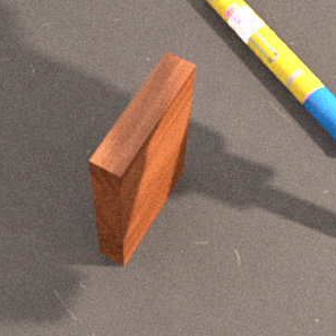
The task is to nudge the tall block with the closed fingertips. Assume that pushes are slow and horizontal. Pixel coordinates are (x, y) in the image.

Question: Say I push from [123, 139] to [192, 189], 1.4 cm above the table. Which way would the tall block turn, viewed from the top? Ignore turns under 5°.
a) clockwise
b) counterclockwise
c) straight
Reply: a
